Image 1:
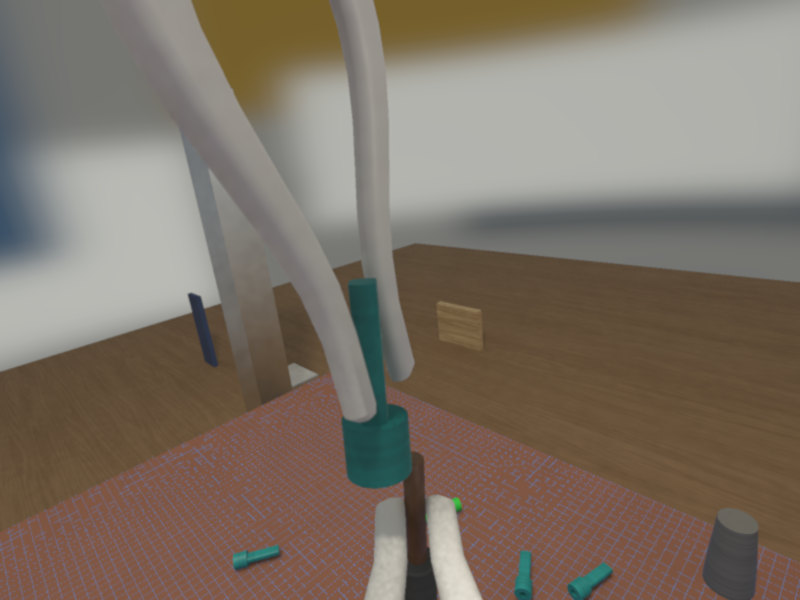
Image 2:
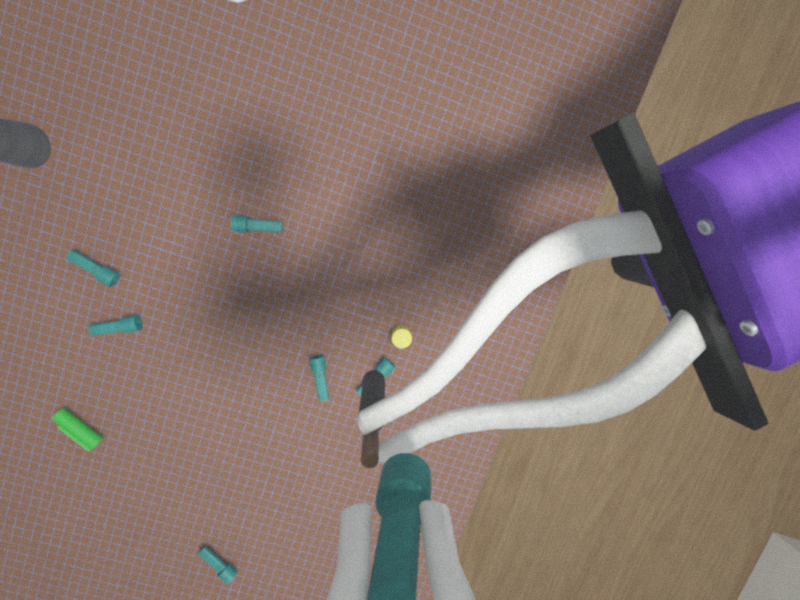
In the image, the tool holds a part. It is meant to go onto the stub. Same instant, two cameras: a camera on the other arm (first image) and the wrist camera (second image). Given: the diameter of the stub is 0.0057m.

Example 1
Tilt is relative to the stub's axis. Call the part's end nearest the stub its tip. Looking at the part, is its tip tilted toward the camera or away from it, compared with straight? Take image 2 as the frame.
toward
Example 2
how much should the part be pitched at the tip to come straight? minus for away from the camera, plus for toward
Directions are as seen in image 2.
-5°
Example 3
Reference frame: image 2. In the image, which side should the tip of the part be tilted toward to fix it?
Left
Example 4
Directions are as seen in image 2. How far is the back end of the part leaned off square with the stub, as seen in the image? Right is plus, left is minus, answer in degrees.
-7°
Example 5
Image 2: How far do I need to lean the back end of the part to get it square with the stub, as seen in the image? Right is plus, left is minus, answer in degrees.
7°
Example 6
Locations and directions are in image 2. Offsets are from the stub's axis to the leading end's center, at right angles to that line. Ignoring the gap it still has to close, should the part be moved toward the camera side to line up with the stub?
Yes
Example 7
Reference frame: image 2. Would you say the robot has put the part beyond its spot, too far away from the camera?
Yes
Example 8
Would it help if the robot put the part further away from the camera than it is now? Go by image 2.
No
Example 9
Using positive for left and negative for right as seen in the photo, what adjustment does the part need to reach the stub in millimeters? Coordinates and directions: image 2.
+11.1 mm
